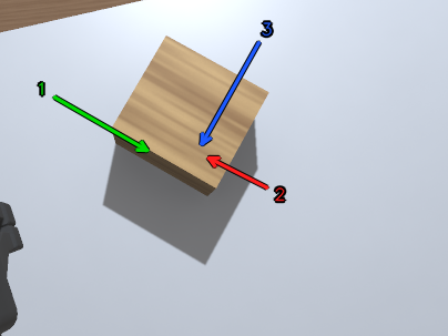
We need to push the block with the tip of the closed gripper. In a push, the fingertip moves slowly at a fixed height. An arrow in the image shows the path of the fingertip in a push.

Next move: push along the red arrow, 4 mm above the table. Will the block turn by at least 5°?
Yes

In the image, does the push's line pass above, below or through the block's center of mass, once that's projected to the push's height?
Below it

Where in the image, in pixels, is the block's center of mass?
(187, 119)

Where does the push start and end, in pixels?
From (266, 187) to (209, 158)
